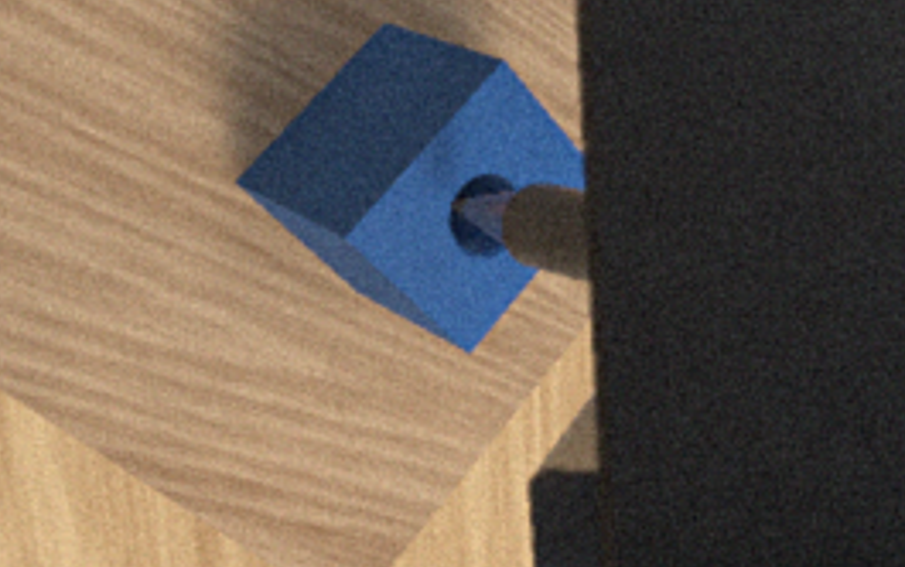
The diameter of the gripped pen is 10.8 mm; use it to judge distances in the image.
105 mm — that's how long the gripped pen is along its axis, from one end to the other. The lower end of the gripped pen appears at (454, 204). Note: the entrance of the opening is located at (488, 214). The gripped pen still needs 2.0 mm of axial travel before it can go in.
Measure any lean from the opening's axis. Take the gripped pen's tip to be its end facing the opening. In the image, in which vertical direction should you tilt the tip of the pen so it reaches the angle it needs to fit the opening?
Up
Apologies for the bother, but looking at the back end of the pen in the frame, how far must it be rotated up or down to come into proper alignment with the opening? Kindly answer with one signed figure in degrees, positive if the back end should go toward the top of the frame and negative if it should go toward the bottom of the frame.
-5°
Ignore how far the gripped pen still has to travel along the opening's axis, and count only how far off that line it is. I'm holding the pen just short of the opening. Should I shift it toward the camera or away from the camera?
I should shift it away from the camera.
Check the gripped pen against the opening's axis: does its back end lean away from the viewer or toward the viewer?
Toward
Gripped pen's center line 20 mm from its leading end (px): (533, 223)
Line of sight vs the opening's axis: 37°
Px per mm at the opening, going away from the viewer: 5.9
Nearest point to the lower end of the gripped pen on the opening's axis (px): (496, 217)
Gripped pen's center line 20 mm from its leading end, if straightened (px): (541, 242)
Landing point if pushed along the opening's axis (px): (446, 201)
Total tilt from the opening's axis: 8°
